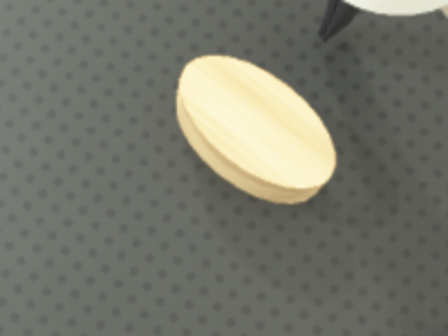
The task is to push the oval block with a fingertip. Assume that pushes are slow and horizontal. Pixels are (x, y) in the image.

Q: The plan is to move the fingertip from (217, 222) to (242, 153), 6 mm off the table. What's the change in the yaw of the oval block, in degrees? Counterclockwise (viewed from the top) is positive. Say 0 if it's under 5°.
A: 0
